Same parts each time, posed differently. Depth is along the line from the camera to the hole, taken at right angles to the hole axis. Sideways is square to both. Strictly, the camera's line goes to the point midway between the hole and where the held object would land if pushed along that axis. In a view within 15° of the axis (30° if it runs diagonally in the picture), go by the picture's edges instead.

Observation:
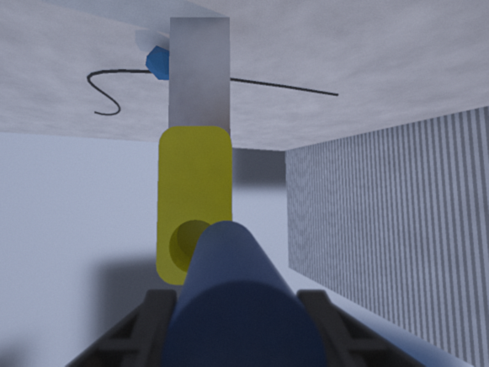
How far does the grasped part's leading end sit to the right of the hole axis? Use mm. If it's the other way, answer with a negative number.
16.6
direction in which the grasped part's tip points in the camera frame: [0.00, 0.08, 1.00]

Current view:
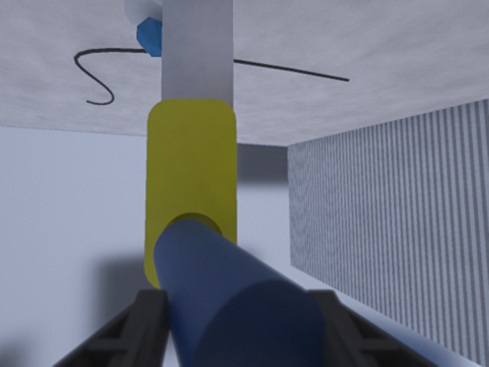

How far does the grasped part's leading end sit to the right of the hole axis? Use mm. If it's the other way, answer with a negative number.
-1.3
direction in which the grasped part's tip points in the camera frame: [-0.35, 0.05, 0.93]
